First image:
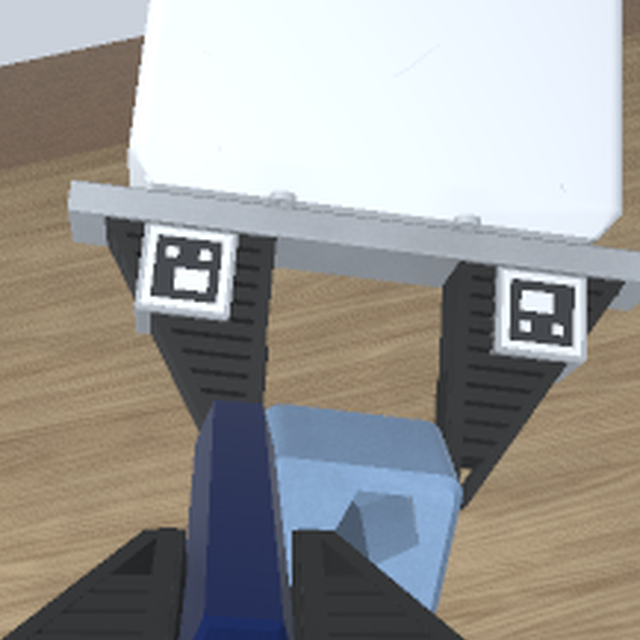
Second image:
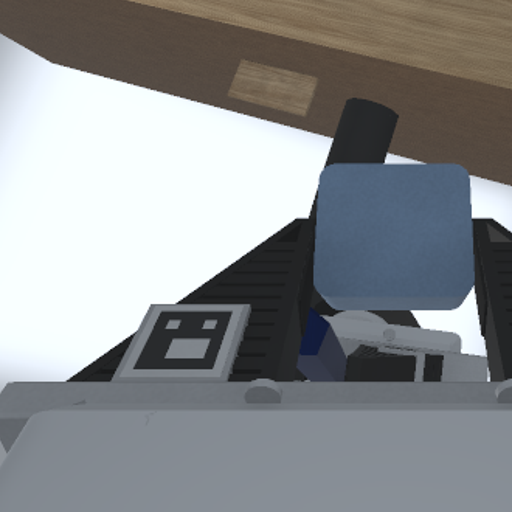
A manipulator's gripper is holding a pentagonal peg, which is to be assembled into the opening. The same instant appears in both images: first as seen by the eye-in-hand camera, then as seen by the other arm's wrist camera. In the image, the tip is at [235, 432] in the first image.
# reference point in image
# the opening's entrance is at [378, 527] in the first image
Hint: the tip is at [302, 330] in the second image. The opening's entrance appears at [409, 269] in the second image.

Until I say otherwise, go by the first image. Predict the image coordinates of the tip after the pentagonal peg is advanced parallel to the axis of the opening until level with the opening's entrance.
[236, 430]
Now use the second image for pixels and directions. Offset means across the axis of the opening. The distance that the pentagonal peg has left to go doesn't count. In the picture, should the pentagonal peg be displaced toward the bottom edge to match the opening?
No
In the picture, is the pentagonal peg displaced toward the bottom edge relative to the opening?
Yes
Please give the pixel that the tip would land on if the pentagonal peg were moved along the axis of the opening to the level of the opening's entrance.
[302, 330]
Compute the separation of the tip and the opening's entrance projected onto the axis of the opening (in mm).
0.7
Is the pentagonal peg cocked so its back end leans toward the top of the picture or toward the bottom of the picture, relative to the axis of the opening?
Down
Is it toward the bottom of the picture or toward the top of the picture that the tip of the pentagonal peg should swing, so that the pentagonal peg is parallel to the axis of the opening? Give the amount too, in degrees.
6° down
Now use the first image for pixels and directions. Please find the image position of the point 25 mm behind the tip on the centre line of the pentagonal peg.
[236, 492]
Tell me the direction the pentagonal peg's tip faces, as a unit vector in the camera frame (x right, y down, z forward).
[-0.02, -0.28, 0.96]
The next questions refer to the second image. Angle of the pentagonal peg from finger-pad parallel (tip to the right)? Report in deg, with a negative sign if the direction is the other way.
-1
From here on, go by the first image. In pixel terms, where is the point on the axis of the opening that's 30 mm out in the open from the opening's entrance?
[401, 635]
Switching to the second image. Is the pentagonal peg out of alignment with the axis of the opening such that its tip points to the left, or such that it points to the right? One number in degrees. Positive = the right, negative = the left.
0
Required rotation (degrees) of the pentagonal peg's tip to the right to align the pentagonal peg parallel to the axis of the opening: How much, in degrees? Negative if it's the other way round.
0
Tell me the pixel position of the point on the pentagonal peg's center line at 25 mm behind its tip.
[316, 349]
